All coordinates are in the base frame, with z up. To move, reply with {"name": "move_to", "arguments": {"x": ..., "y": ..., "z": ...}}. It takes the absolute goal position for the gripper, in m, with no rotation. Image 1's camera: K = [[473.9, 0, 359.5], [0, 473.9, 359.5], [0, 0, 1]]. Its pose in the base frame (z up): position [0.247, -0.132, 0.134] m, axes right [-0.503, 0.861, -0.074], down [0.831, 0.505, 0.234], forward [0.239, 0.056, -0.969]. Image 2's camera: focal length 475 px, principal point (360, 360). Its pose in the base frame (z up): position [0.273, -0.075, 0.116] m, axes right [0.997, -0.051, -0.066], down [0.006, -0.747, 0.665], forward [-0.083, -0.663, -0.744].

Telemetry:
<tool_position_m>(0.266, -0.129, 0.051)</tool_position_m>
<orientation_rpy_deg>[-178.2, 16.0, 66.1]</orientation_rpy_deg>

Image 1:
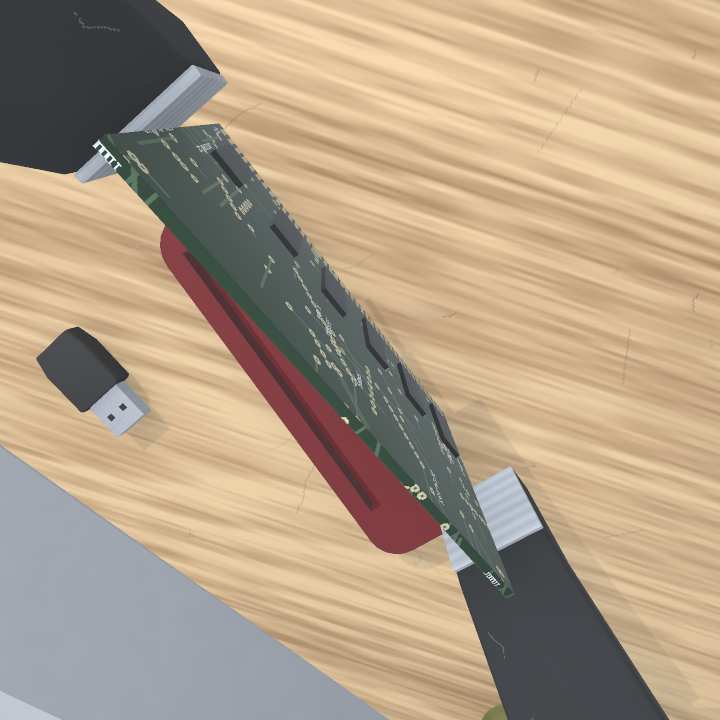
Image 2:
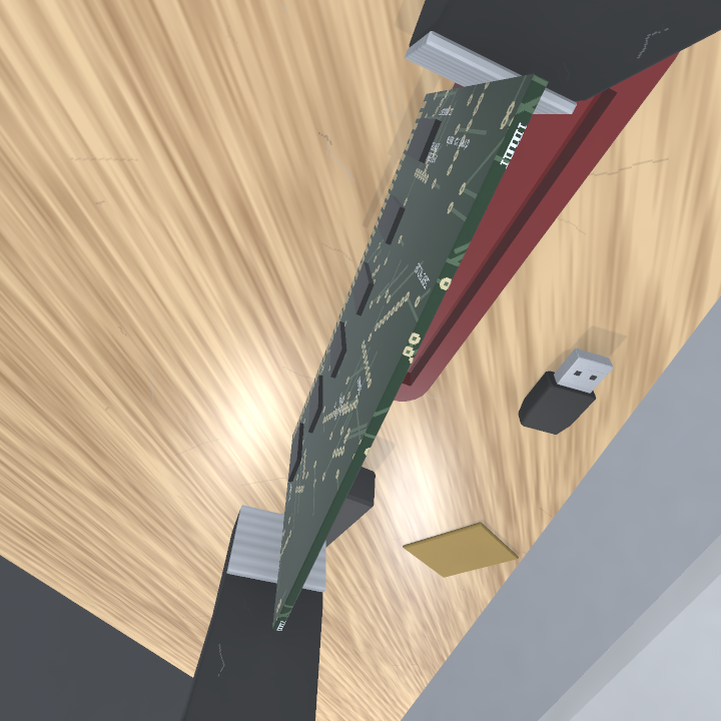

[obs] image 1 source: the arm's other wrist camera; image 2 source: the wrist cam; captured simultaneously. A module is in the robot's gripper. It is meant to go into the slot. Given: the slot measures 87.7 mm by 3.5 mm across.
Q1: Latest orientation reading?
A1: [-178.2, 16.0, 66.1]
